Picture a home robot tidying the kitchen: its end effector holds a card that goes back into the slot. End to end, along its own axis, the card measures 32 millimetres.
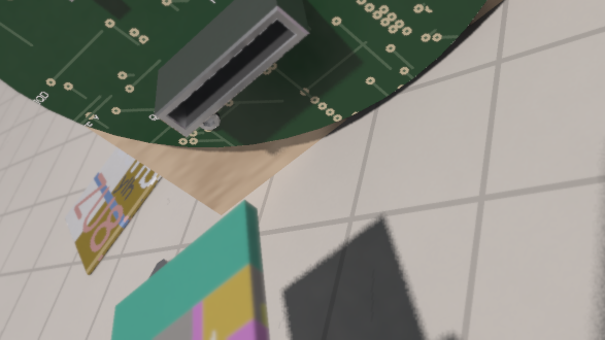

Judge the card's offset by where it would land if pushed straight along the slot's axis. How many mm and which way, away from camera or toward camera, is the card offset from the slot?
2 mm away from the camera.

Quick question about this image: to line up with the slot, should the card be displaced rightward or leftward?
It should be displaced rightward.

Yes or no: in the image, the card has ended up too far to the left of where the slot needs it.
Yes

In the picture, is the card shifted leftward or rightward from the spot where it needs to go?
It's shifted leftward.

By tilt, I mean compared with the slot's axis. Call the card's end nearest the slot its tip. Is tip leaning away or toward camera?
away

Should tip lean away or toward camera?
toward
